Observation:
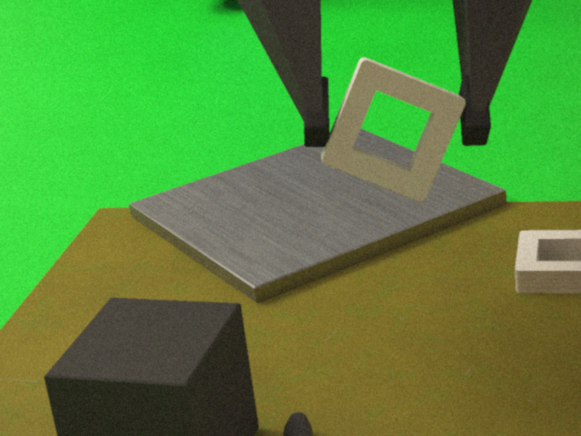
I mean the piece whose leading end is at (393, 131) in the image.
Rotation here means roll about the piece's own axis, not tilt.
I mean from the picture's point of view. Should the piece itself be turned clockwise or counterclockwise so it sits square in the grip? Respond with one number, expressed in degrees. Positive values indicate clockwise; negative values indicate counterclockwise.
-22
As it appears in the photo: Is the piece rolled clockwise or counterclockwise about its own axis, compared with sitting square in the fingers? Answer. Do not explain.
Clockwise
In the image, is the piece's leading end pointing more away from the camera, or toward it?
Toward
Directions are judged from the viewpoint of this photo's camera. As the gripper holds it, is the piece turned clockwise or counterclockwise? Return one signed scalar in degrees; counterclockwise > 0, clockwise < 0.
-22
